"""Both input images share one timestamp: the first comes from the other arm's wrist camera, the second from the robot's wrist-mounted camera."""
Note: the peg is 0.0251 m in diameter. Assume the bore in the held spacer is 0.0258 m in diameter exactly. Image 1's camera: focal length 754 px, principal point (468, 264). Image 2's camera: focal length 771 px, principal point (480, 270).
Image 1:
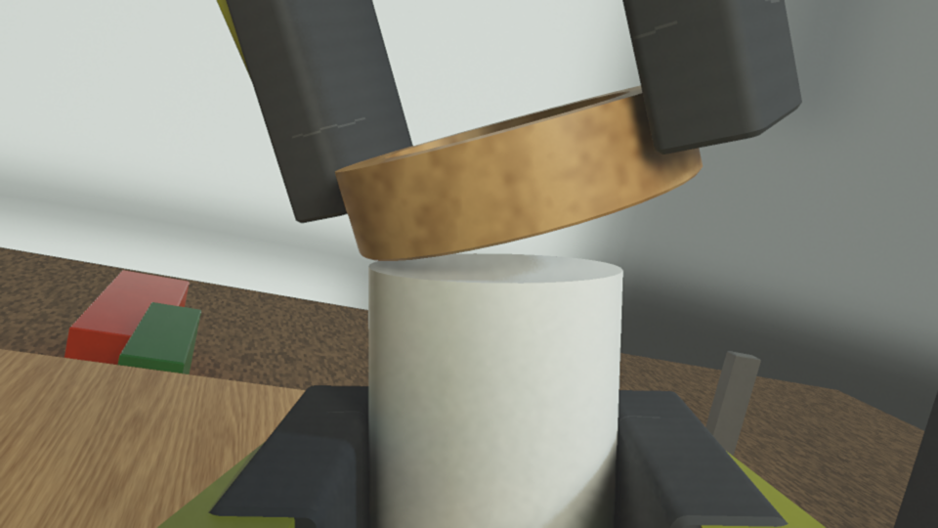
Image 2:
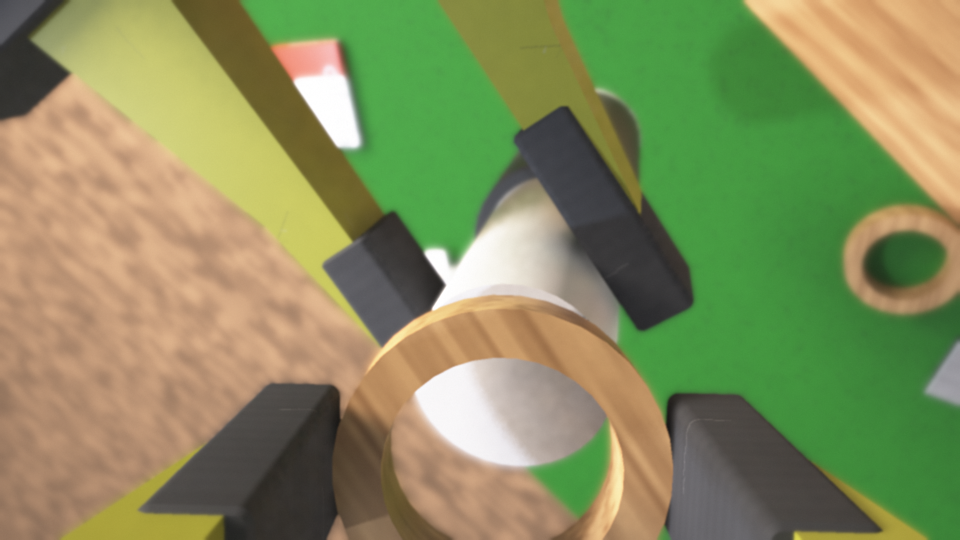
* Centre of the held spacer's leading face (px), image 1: (526, 206)
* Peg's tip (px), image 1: (494, 265)
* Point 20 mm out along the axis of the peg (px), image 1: (498, 61)
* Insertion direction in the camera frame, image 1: [-0.01, 0.99, 0.11]
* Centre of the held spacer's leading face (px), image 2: (501, 445)
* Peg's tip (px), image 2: (510, 379)
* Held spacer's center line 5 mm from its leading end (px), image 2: (501, 462)
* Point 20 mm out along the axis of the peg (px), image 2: (478, 478)
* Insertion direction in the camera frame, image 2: [0.19, -0.35, 0.91]
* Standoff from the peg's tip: 0.006 m
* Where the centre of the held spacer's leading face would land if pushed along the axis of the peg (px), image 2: (509, 419)
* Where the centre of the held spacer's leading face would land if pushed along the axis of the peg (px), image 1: (525, 261)
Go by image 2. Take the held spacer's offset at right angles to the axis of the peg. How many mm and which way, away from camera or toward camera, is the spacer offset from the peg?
6 mm away from the camera.
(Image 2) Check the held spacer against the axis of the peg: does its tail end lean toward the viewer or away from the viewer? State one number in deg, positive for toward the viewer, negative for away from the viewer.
15.3
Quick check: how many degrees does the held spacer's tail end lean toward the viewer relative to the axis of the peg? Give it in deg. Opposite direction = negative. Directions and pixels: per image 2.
15.3
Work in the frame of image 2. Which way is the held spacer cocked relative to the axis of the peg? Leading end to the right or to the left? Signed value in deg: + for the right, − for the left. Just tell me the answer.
-6.2
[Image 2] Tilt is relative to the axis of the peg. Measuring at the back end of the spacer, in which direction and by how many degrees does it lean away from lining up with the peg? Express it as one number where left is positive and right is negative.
-6.2°
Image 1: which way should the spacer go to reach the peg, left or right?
left
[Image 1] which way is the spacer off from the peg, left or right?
right
